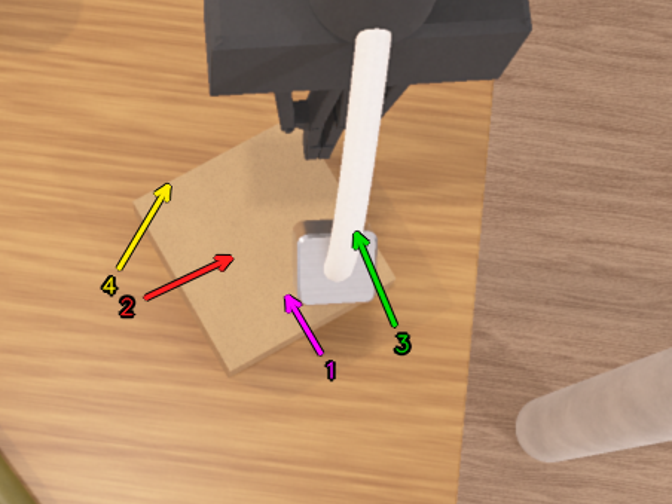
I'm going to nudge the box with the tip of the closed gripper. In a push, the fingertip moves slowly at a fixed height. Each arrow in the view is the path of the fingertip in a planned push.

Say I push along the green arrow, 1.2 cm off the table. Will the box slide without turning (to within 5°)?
No.
